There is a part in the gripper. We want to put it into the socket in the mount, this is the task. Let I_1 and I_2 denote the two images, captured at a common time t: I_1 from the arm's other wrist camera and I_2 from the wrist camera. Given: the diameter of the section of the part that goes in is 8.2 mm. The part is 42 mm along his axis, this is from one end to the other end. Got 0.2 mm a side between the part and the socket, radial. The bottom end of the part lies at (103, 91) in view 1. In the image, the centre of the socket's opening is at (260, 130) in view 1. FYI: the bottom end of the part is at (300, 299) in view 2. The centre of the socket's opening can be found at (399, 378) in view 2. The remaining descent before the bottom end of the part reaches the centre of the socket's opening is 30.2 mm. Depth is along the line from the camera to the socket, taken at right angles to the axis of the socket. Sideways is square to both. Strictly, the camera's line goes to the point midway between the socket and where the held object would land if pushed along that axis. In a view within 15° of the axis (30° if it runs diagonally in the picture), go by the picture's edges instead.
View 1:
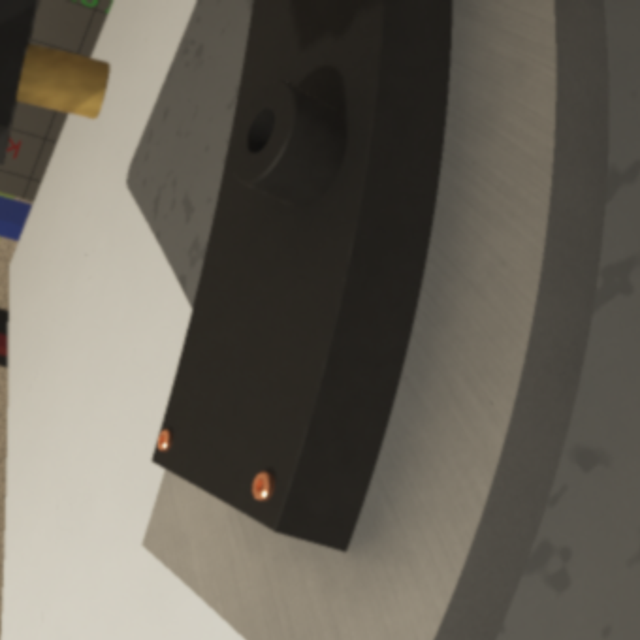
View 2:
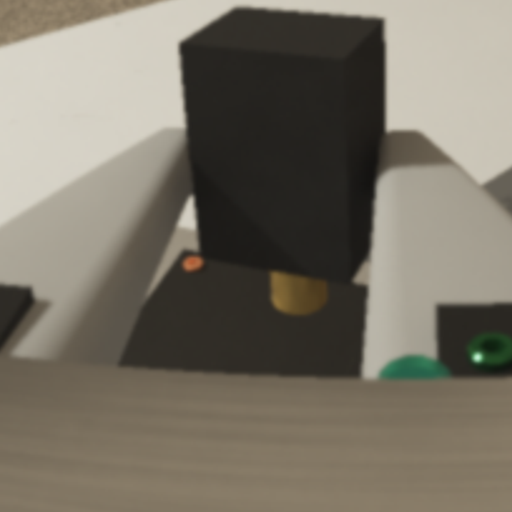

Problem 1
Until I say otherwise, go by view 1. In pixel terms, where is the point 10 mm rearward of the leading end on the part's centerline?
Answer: (25, 73)

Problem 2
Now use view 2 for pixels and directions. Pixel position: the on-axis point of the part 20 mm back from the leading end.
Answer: (292, 182)

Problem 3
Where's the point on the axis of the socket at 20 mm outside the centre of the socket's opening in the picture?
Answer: (396, 299)

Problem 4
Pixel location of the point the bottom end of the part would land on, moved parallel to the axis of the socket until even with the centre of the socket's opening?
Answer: (316, 424)

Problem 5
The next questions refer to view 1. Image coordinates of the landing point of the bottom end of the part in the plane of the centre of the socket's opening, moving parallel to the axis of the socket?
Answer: (298, 174)

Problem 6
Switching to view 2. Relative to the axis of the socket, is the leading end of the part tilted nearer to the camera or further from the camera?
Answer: Nearer

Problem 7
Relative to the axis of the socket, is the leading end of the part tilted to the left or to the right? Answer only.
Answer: Left

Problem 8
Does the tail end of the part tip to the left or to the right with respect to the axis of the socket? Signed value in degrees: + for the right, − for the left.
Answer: 2

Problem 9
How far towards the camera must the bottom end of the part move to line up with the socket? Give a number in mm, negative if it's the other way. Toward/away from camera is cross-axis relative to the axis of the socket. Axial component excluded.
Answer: -9.4

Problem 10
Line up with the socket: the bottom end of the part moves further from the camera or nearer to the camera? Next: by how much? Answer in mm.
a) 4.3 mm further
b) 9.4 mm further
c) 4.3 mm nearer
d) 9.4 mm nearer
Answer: b

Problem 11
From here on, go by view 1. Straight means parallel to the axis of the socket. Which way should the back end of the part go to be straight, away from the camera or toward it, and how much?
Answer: Toward the camera, 7 degrees.

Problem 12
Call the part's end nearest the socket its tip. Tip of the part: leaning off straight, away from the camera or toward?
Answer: Toward
